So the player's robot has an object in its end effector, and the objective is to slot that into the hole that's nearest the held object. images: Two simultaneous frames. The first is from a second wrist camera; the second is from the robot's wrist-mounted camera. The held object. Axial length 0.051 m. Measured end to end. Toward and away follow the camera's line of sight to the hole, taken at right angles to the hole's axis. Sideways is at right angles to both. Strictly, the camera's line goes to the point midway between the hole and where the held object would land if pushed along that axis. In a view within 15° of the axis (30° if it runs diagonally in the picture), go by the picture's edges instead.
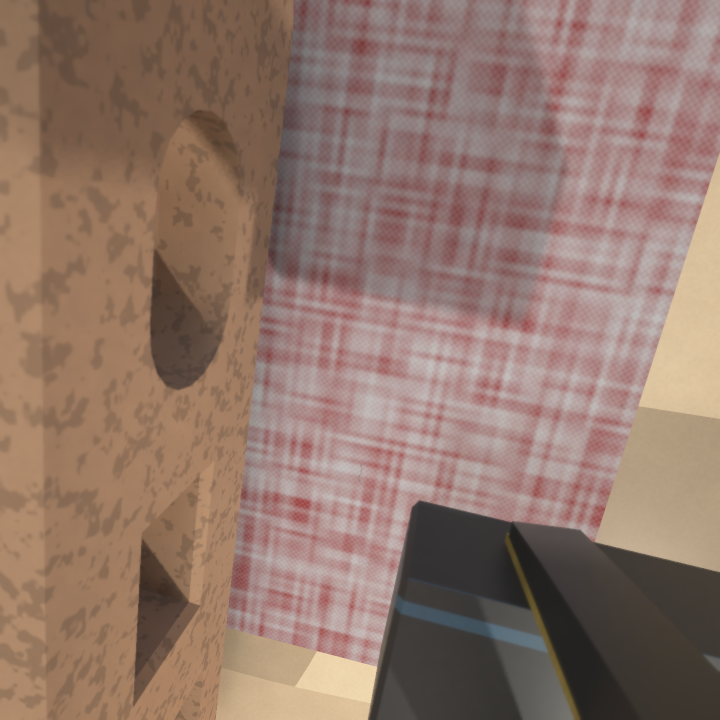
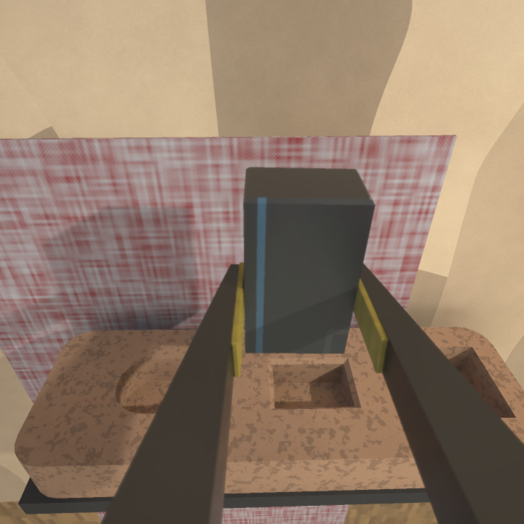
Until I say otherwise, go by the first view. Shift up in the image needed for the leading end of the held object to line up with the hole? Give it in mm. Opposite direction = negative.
-2

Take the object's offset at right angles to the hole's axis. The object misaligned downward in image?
No

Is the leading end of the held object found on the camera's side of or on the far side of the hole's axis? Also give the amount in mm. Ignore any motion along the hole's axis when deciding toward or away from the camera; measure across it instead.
14 mm to the camera's side

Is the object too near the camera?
Yes

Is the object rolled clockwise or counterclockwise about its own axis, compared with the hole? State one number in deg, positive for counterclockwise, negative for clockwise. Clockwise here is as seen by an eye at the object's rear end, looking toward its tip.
-1

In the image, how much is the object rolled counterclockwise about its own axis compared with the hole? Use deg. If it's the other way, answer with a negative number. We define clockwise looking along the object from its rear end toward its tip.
-1

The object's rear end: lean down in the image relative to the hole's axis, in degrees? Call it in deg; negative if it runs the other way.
0

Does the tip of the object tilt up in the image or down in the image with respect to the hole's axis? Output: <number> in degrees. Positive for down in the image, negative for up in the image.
0
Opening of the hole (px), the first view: (176,575)
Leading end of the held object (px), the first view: (388,619)
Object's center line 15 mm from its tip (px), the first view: (491,647)
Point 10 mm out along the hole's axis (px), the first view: (229,590)
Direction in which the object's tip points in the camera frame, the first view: [-0.97, -0.21, 0.11]
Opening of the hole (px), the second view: (311,381)
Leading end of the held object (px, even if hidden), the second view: (292,331)
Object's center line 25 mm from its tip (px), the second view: (298,268)
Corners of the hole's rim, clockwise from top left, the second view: (272,361), (344,360), (355,403), (275,405)
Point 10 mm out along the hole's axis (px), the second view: (314,365)
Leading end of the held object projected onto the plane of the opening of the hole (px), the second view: (286,402)
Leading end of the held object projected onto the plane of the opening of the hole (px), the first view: (150,555)
